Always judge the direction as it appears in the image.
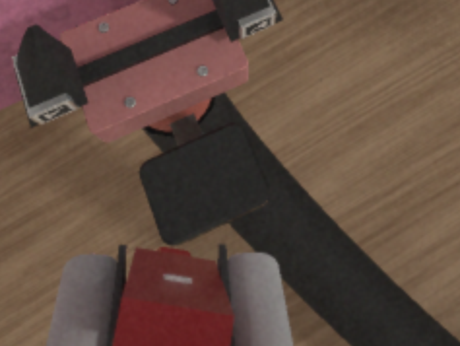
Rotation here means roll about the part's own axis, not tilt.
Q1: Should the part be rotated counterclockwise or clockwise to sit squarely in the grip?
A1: Counterclockwise
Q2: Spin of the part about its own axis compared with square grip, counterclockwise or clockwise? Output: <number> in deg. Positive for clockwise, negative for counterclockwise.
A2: +9
